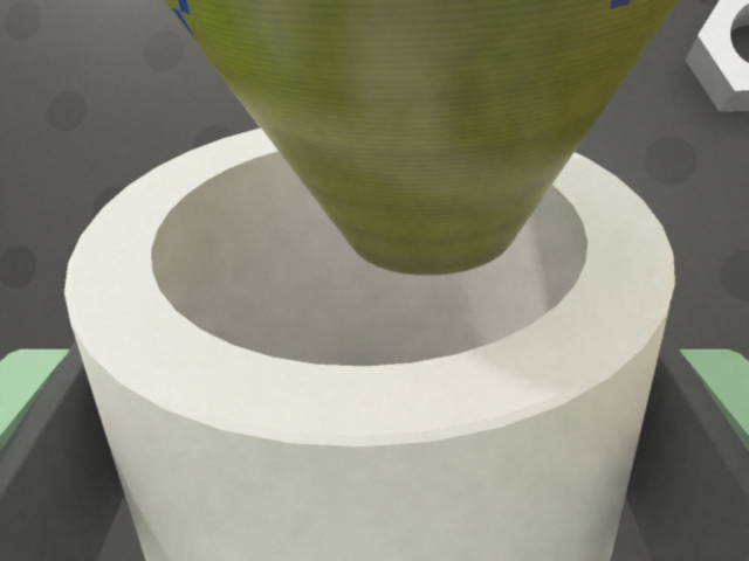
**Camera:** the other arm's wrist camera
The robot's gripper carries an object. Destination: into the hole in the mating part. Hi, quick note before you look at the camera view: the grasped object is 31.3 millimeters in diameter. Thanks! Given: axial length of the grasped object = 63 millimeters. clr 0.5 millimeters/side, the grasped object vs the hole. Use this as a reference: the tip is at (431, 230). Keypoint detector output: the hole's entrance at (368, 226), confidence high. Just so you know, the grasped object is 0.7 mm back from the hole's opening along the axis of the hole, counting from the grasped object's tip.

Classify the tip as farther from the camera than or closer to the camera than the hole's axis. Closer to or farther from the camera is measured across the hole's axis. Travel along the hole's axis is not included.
Closer
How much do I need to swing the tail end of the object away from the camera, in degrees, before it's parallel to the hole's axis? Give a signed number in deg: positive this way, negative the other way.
-1
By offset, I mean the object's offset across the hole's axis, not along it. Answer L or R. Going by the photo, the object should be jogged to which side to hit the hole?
L
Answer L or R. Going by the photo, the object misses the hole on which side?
R
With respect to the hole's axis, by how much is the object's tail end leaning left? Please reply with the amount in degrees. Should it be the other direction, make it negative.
2
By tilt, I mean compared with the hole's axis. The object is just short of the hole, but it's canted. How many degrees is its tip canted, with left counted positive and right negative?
-2°
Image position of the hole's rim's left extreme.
(157, 229)
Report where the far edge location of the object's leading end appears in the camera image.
(428, 192)
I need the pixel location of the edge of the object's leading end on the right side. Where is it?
(514, 226)
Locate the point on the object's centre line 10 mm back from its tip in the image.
(427, 98)
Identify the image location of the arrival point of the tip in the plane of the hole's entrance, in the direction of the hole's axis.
(430, 238)
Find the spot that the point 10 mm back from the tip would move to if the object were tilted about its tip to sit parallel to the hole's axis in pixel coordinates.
(433, 99)
